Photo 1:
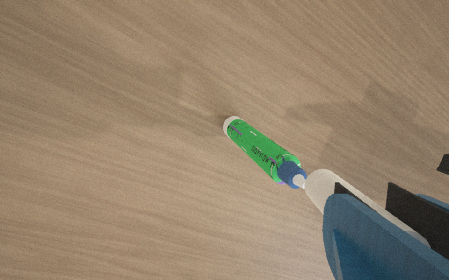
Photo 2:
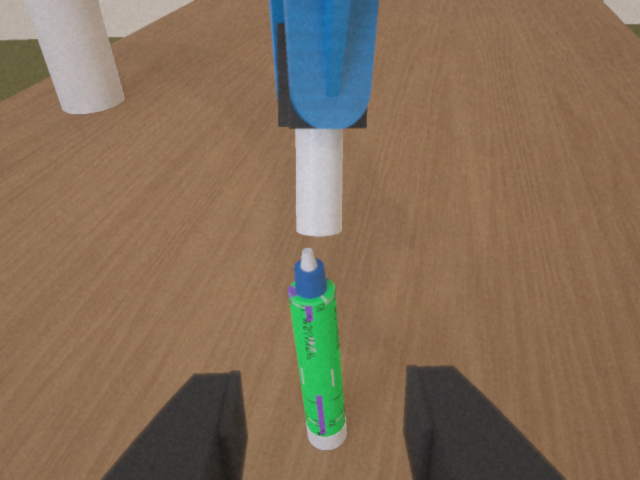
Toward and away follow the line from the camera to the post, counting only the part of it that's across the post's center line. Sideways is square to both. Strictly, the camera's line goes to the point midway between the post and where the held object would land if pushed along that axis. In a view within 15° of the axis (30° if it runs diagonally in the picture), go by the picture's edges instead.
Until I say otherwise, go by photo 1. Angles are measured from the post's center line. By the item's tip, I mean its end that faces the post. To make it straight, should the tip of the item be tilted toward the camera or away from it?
The tip should be tilted 20° toward the camera.
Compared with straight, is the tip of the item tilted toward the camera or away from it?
The tip is tilted 20° away from the camera.
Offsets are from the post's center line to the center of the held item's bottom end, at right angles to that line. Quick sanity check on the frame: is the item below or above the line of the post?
Above
